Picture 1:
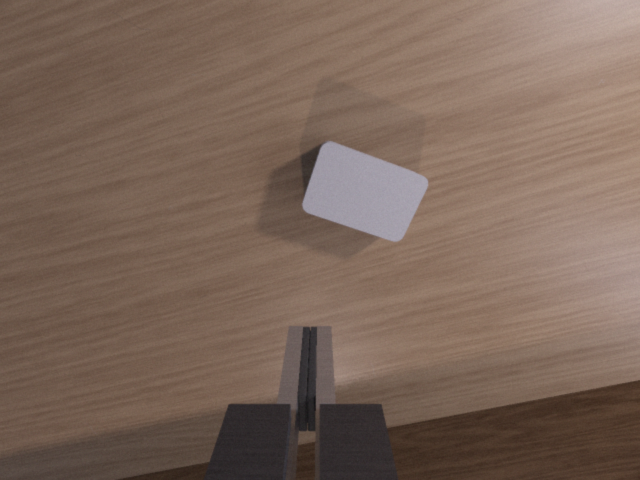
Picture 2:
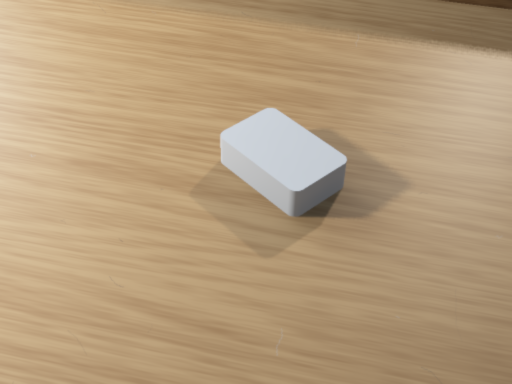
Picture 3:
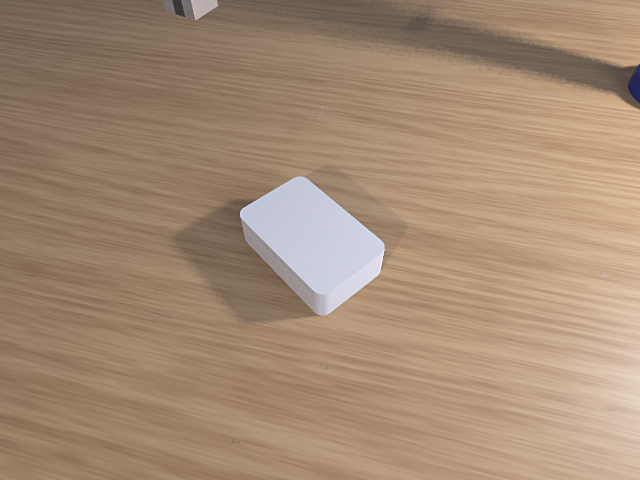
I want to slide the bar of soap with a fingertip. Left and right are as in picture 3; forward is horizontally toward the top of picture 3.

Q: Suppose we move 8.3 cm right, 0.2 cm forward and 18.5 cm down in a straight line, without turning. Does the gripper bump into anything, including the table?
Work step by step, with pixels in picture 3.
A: Path of the gripper's tip: (192, 9) to (358, 257)
Height above the table: 17.5 cm to -0.9 cm
After 16.3 cm, a finger hits the bar of soap at (334, 235).
Answer: Yes.
